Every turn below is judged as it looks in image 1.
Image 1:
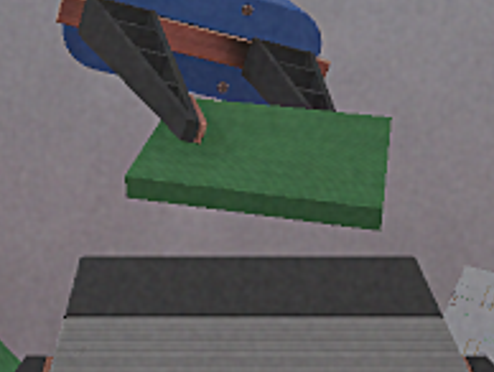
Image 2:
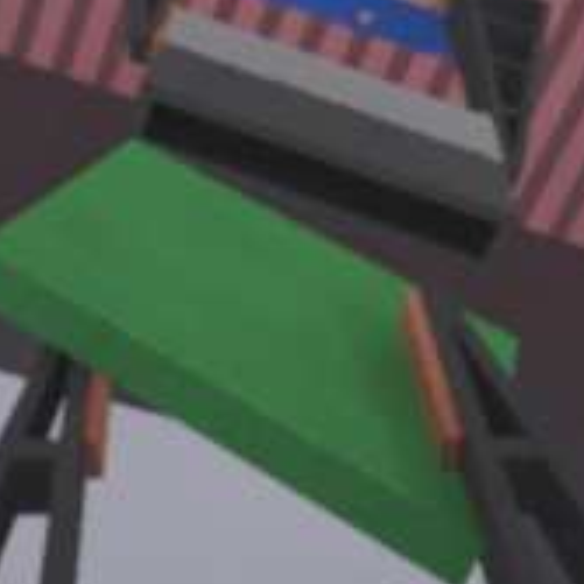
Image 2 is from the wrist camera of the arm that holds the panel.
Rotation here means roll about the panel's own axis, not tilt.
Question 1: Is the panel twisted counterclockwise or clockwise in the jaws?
counterclockwise
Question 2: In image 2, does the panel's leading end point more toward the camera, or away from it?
away
